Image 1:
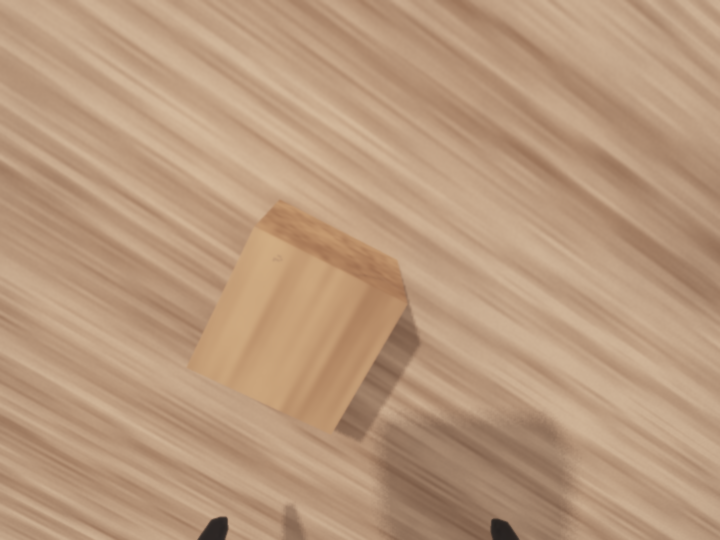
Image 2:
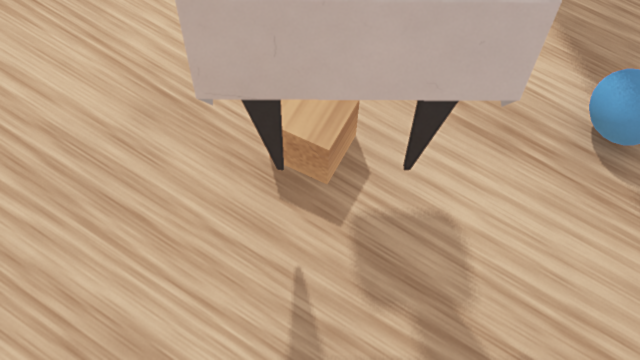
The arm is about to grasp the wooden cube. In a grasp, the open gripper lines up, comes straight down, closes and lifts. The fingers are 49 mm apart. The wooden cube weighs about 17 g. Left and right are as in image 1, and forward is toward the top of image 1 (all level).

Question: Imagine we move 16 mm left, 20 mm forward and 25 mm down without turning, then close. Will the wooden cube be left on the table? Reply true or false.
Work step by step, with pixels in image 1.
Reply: Open fingertips: [175, 367] and [398, 369]
Their height above the table: 15 mm
Way in: clear.
The fingers overlap it by 16 mm from their tips.
They meet a corner or a slope.
That's too steep for friction to hold.
Answer: true

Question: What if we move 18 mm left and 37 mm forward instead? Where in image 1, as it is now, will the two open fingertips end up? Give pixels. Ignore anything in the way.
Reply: [108, 342] and [399, 344]
